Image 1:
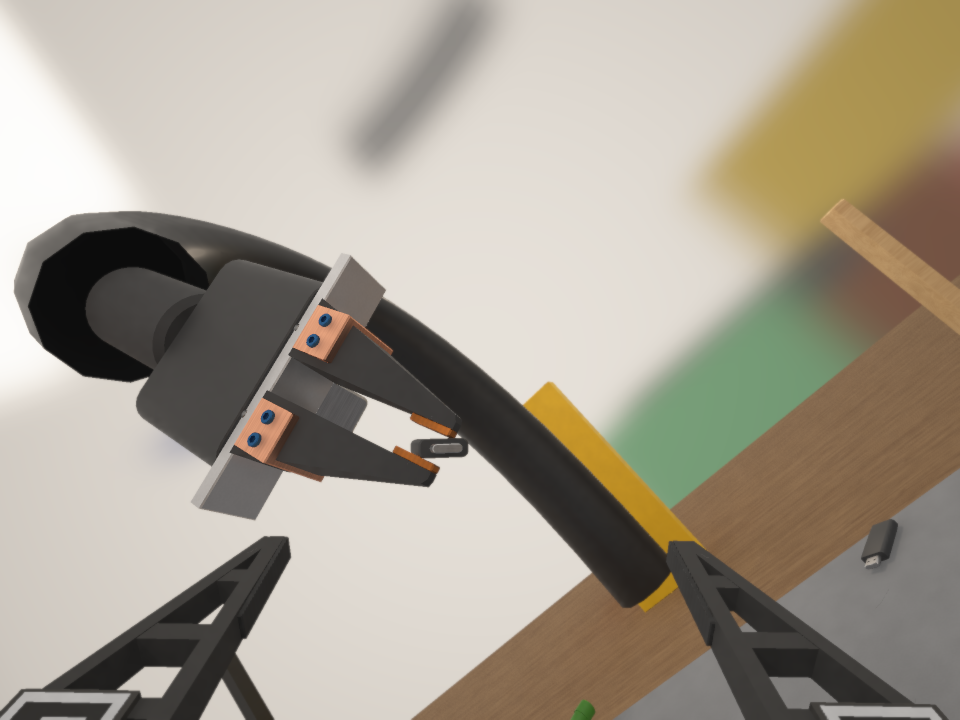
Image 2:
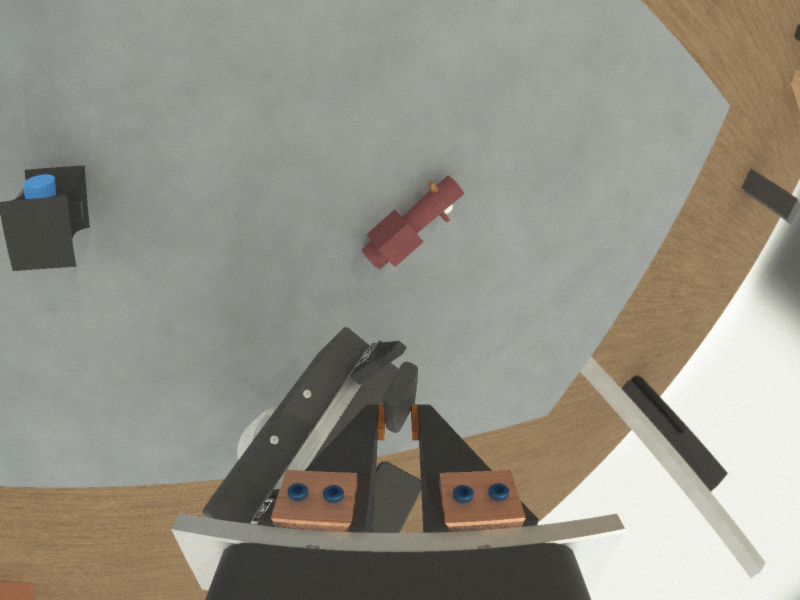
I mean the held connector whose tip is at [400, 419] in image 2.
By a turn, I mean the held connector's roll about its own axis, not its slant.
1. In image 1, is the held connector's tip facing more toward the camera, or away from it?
Toward
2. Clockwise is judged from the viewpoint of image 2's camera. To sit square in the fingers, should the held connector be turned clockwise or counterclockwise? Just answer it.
Counterclockwise
